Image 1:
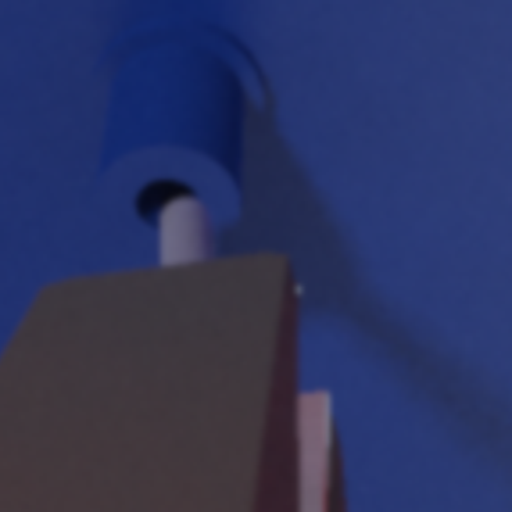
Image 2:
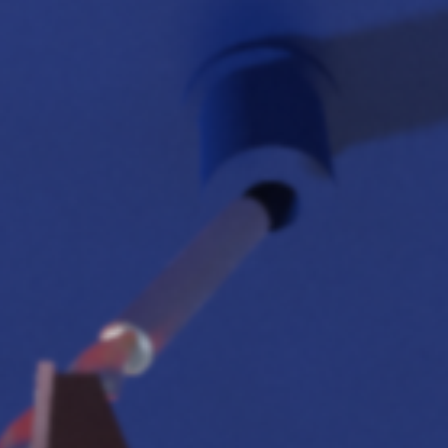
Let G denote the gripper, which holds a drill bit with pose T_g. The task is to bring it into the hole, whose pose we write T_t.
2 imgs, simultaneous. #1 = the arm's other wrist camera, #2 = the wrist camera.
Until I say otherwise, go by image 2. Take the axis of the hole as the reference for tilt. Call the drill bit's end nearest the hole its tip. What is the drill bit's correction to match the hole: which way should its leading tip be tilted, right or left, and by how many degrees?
Left, 21 degrees

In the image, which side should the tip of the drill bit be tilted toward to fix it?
Left

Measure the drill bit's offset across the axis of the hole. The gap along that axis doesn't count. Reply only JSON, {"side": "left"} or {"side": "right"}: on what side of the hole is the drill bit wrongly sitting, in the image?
{"side": "left"}

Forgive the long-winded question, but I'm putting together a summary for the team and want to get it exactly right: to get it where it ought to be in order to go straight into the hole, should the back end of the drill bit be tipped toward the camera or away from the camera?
Away

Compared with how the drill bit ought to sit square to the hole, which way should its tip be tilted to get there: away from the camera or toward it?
Toward it

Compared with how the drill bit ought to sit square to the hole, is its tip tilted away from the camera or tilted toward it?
Away from the camera

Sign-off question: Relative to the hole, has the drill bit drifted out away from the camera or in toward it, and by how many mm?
In toward the camera, 3.2 mm

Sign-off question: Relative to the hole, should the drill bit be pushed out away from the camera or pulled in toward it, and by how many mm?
Out away from the camera, 3.2 mm
